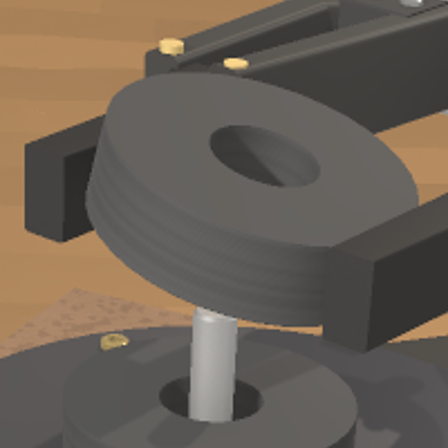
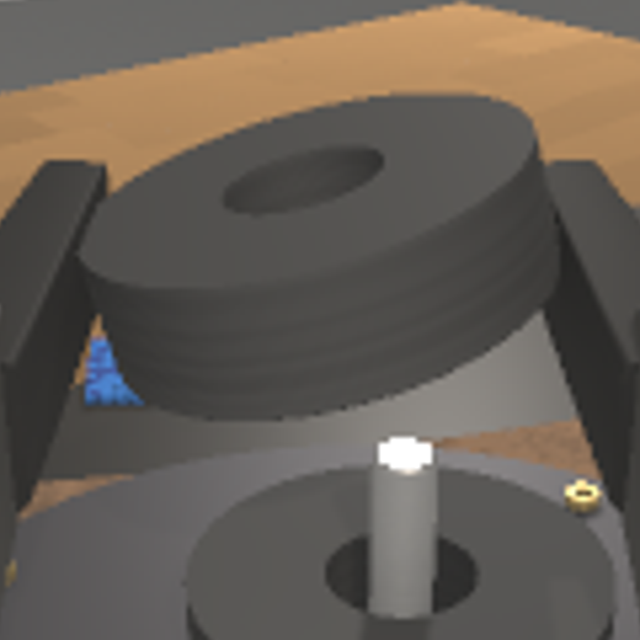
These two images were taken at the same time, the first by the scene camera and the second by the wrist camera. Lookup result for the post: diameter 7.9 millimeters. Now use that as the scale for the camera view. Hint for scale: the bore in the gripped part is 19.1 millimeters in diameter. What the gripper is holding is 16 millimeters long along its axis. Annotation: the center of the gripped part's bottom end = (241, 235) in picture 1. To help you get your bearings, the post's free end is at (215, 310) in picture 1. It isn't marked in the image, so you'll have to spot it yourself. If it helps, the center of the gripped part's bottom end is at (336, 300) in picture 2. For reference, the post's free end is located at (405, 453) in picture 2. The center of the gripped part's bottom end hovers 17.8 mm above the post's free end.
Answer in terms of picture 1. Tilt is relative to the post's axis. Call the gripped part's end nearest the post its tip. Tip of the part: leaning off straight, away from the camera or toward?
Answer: Away
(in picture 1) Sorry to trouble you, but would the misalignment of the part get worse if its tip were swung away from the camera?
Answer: Yes
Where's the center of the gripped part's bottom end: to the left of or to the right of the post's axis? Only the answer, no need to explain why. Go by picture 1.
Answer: right
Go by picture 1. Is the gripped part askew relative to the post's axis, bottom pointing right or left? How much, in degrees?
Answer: 11.9 degrees left
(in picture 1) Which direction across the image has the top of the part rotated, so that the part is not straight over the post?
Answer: Right
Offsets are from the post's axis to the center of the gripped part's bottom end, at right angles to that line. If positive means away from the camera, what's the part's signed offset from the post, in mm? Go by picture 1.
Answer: -8.9 mm
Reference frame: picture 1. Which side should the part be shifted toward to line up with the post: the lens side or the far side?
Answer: the far side
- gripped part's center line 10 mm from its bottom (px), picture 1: (256, 185)
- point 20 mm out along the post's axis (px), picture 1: (221, 203)
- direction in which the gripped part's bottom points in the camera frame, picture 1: [-0.31, 0.74, 0.60]
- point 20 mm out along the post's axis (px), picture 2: (409, 301)
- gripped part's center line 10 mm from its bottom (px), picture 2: (315, 223)
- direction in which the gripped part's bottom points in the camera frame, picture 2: [0.25, 0.94, 0.25]
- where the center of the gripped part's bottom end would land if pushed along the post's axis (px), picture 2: (335, 433)
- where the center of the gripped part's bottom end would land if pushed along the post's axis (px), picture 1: (235, 332)
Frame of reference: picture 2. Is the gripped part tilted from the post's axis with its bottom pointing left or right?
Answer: right
